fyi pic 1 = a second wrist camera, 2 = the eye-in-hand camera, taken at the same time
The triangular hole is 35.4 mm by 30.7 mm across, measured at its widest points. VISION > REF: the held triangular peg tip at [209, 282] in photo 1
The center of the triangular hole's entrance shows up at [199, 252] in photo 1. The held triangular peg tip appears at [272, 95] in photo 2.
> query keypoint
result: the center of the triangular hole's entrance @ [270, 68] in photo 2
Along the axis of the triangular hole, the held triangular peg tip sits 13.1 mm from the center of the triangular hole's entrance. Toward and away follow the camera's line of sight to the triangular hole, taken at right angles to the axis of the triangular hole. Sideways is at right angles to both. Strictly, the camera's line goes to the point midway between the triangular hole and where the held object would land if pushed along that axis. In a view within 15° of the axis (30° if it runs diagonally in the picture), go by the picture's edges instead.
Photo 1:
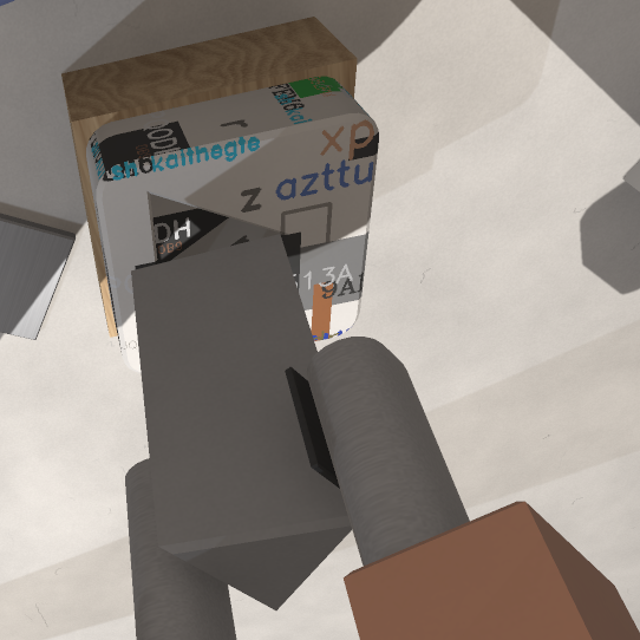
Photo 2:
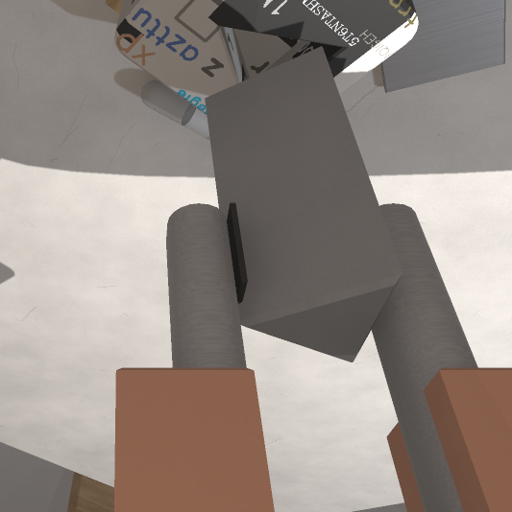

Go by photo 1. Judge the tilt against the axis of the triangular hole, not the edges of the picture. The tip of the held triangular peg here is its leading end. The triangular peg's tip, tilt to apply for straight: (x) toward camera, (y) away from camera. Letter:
y
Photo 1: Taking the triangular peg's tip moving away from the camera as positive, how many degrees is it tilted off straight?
-2.9°
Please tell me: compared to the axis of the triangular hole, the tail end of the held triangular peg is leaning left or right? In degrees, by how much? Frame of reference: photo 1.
Left, 6.1°
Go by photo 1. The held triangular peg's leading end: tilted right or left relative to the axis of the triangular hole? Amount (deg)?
Right, 6.1°
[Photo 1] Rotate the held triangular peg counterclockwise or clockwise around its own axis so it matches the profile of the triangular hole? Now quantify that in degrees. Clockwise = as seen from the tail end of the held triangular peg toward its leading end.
Clockwise, 36.8°
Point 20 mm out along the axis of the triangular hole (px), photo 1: [217, 298]
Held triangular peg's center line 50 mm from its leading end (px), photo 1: [243, 447]
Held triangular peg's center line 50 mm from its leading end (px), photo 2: [305, 229]
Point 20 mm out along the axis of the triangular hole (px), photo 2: [272, 111]
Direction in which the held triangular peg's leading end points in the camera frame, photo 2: [0.00, -0.76, 0.65]
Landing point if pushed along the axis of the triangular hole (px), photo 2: [271, 68]
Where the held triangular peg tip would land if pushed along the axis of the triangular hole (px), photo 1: [198, 252]
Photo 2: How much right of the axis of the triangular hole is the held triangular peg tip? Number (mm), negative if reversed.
0
